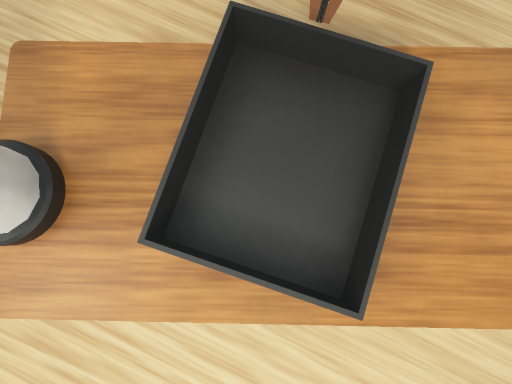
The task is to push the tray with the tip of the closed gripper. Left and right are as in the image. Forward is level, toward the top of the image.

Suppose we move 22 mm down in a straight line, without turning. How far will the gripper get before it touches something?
All the way
